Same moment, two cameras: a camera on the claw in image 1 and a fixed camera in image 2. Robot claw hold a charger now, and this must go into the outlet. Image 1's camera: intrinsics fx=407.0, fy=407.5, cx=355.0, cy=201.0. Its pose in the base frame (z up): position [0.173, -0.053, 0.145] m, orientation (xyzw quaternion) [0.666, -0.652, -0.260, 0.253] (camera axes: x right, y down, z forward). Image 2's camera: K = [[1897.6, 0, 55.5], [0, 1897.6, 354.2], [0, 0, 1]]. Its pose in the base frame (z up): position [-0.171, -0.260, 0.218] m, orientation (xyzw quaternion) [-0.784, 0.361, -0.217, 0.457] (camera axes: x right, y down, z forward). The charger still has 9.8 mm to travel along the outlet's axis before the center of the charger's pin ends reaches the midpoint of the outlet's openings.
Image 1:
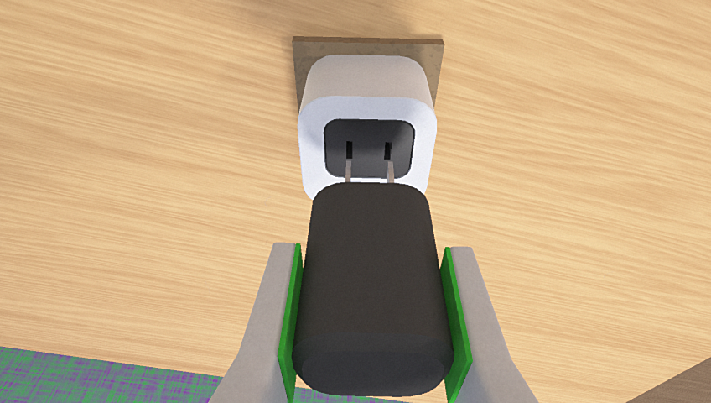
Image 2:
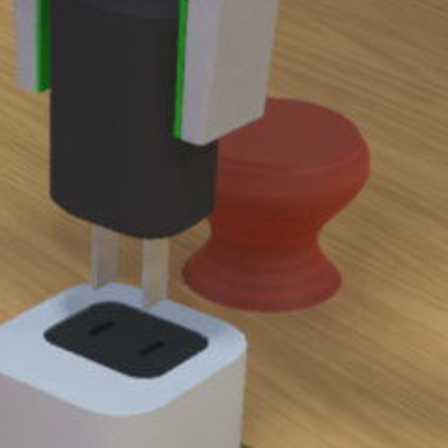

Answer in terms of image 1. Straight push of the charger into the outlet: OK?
Yes. It's lined up and straight, so guide it straight in.
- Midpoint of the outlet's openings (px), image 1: (368, 150)
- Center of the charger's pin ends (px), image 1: (369, 168)
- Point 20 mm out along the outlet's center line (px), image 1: (369, 190)
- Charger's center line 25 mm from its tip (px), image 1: (370, 226)
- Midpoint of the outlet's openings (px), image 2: (126, 338)
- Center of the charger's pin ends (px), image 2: (128, 294)
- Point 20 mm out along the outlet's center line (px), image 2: (129, 248)
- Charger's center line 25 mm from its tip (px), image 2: (132, 179)
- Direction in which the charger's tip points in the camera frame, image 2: [-0.01, 0.87, 0.49]
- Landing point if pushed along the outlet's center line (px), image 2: (127, 338)
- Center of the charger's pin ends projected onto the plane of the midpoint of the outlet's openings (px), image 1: (368, 150)
